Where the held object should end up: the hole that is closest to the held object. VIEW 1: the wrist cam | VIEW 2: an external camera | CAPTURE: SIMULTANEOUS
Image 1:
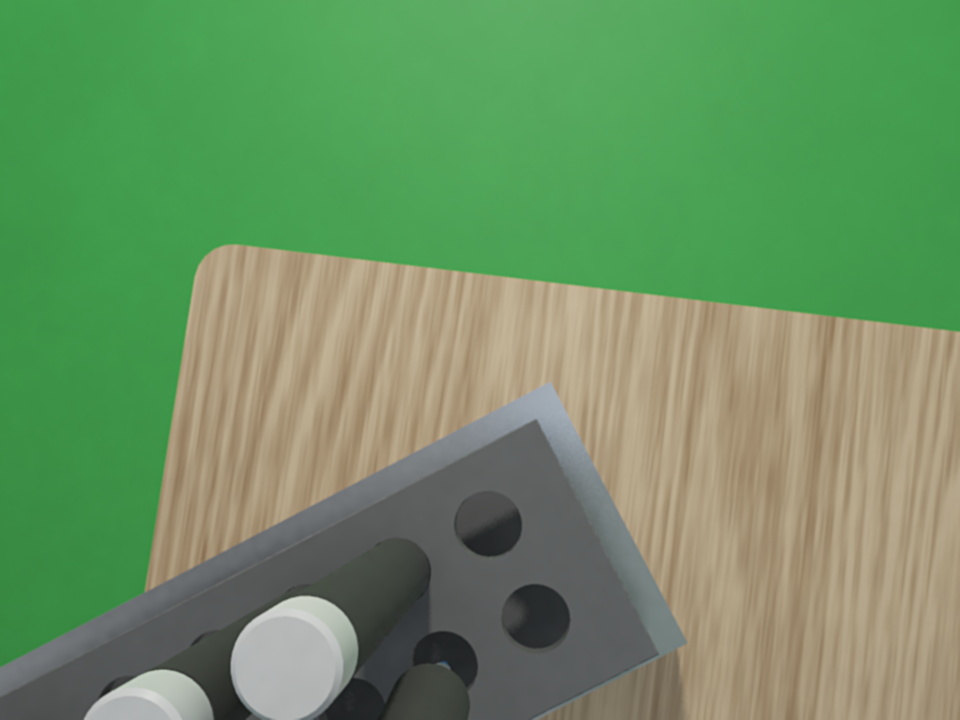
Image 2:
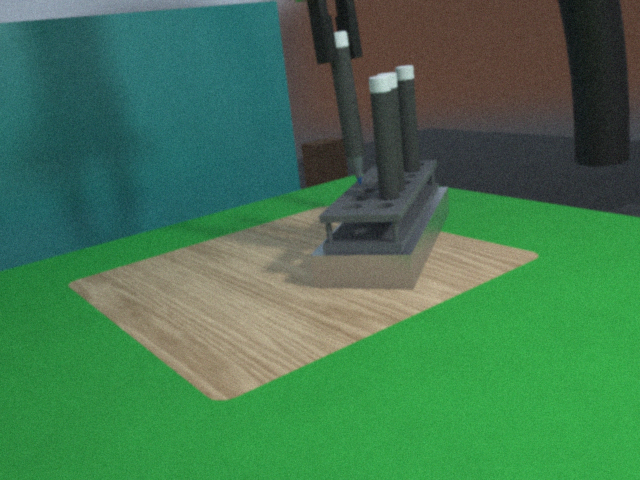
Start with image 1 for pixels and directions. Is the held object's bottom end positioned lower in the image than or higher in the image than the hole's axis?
higher
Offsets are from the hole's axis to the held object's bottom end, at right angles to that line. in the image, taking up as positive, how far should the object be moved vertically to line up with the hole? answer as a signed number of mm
-4 mm
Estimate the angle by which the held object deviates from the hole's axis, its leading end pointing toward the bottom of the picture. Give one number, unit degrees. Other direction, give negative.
-5
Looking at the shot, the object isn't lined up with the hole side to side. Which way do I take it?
Left
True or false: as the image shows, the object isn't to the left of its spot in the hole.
True
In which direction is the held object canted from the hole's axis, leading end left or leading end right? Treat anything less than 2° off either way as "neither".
neither
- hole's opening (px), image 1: (443, 666)
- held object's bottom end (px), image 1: (444, 664)
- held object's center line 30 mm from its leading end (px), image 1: (427, 709)
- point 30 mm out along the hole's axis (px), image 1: (428, 697)
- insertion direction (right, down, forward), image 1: [0.08, 0.08, 0.99]
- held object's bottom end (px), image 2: (360, 184)
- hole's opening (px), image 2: (359, 198)
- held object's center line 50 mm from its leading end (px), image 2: (351, 128)
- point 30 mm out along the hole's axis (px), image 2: (356, 166)
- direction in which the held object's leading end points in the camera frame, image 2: [0.17, 0.96, 0.23]
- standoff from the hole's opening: 14 mm
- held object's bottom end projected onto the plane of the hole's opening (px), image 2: (361, 199)
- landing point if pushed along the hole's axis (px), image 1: (449, 652)
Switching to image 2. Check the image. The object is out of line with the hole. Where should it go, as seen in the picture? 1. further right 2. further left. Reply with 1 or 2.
2
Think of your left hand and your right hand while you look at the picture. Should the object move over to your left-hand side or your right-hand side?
It should move over to the left-hand side.
